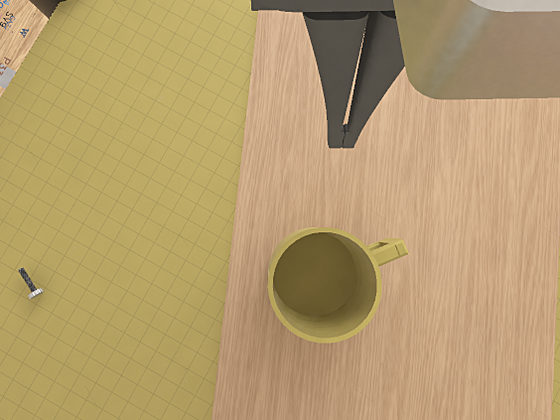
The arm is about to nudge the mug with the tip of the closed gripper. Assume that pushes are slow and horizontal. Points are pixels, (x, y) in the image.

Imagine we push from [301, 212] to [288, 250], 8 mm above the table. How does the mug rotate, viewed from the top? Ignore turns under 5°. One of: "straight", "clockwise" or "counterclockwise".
counterclockwise
